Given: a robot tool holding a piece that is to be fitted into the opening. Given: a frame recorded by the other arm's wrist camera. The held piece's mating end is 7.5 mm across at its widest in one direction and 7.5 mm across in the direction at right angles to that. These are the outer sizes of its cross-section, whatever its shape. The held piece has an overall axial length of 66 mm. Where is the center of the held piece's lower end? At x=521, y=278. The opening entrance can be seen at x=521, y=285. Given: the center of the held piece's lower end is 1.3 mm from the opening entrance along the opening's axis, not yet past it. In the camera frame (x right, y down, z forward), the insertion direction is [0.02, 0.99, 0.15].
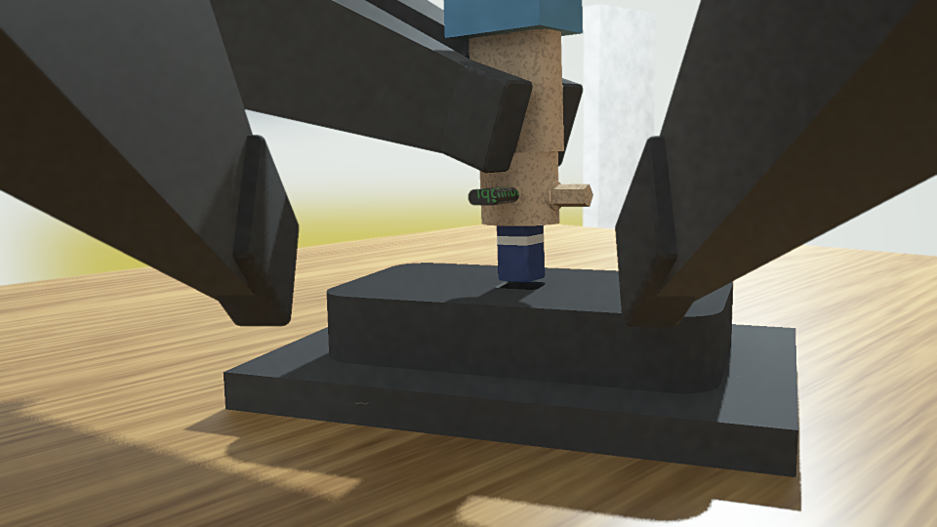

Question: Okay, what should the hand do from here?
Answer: Roll the piece 14° counterclockwise, as seen from its back end. Then push it straight in.

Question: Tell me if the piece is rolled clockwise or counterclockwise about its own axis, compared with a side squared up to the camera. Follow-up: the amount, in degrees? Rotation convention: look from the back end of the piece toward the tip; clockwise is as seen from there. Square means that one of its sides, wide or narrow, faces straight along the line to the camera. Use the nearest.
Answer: 32° clockwise

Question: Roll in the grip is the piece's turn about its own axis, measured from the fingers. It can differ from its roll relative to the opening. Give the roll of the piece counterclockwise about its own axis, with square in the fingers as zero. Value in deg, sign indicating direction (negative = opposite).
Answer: 4

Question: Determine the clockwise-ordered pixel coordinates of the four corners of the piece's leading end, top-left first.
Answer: x=496, y=280, x=515, y=275, x=547, y=277, x=528, y=282

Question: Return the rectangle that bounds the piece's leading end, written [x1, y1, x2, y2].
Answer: [496, 275, 547, 282]

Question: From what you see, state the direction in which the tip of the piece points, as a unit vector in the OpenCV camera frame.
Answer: [0.04, 0.99, 0.13]

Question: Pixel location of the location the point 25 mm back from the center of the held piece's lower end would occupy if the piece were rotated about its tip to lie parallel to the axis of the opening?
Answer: x=521, y=154

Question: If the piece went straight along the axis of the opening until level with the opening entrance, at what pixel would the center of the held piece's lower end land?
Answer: x=521, y=285

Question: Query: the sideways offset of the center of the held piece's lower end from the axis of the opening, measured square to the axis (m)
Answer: 0.0001
